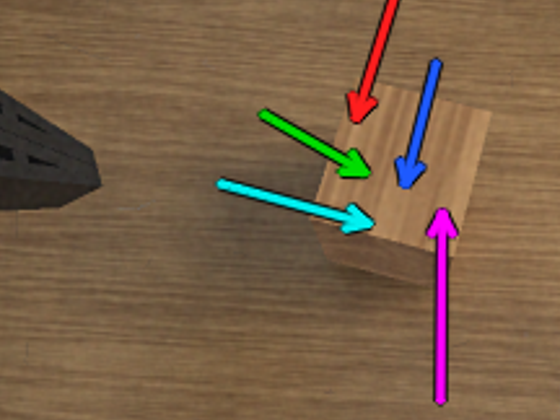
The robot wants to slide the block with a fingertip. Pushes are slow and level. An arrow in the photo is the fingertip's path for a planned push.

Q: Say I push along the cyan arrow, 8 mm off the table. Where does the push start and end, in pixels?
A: From (220, 183) to (368, 223)

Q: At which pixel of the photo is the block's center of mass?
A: (401, 193)

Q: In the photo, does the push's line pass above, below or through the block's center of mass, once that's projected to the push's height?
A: Below it

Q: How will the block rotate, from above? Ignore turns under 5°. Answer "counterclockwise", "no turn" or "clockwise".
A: counterclockwise
